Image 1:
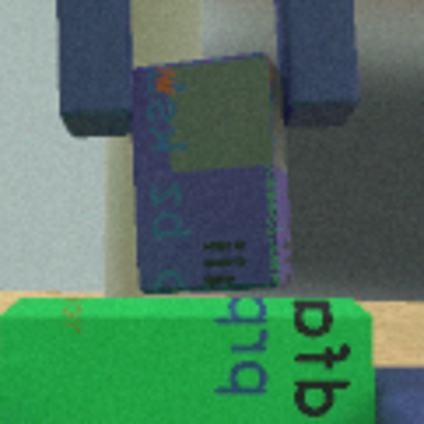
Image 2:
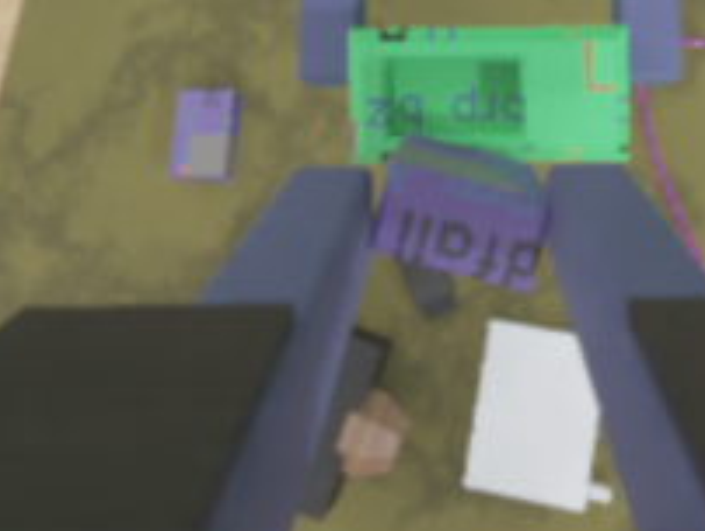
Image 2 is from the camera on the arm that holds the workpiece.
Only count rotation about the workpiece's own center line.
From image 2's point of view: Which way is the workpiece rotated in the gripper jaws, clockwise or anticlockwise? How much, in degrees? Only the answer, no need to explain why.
clockwise, 16°

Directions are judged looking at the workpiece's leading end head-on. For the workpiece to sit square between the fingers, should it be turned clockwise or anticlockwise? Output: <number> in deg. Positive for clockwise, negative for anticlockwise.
16

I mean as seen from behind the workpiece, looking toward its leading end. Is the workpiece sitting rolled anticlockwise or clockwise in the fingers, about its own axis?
clockwise
